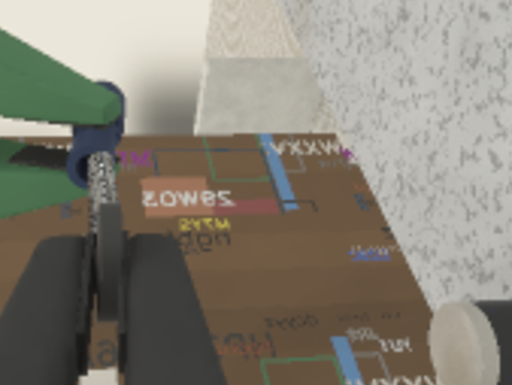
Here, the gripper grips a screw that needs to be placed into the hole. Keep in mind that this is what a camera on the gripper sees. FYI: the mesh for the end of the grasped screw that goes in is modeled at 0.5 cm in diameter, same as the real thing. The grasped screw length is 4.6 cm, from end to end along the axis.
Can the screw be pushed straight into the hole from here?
No. Swing the screw's rear end 4.5 degrees to the left, pivoting on its leading end. Move the screw 1.8 mm to the left and 3.4 mm further from the camera. Then guide it straight in.

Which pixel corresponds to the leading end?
(100, 162)

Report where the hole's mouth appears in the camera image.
(89, 168)

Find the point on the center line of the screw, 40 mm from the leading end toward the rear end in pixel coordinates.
(107, 263)

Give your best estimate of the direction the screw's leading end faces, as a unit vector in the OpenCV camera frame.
[-0.10, -0.33, 0.94]

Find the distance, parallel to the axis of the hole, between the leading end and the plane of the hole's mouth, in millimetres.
4.4 mm

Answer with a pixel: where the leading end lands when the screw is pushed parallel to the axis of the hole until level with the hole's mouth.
(101, 154)

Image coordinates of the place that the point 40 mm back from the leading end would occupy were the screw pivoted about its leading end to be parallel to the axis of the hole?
(85, 263)

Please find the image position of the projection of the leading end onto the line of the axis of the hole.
(88, 176)
